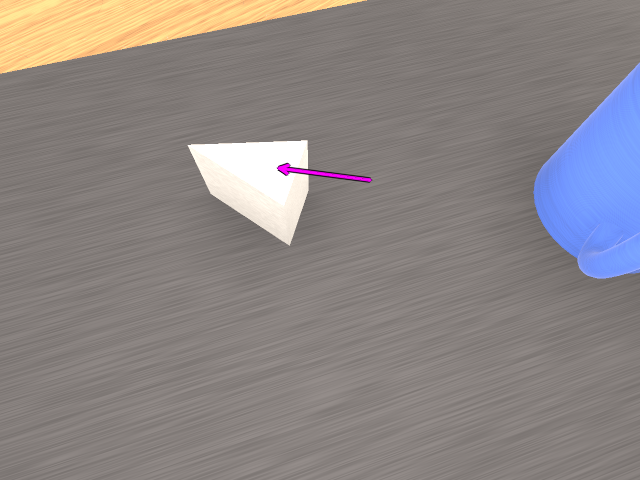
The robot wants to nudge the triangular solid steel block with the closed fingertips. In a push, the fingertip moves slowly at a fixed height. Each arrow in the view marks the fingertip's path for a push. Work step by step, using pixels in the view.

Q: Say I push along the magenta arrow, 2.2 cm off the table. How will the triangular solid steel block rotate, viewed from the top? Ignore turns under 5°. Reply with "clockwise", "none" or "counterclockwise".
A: Center of mass: (264, 188)
Path: (369, 179) to (279, 168)
Looking along the push, its line passes 1.1 cm right of the center of mass.
Pushing on the right turns it counterclockwise.
Answer: counterclockwise
